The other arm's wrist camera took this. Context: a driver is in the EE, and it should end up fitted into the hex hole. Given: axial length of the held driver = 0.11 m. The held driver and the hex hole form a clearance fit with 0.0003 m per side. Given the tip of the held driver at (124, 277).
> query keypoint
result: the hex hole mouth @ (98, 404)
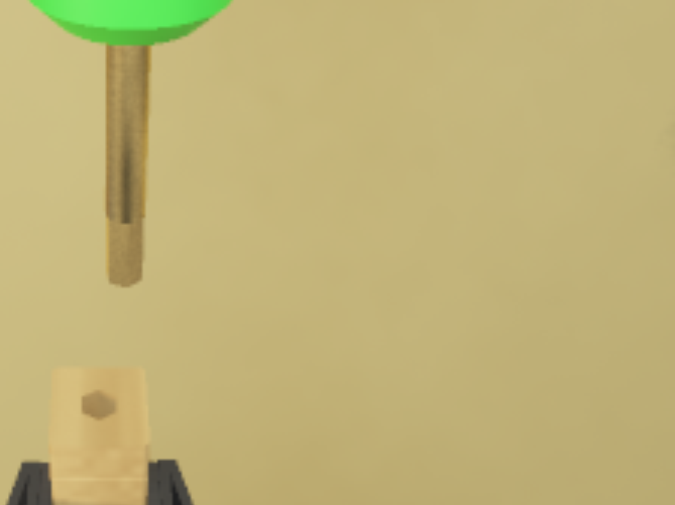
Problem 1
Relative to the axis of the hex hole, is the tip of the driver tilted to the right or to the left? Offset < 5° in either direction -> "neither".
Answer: neither
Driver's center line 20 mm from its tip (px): (126, 138)
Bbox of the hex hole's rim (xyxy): [81, 390, 116, 419]
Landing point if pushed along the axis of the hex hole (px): (122, 391)
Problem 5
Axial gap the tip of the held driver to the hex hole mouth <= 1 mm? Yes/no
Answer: No
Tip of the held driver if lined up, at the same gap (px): (98, 289)
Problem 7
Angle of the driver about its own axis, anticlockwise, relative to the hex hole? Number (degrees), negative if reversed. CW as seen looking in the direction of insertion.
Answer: 8
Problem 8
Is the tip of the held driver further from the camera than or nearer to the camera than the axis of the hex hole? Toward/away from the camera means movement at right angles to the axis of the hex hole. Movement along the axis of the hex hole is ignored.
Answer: Further
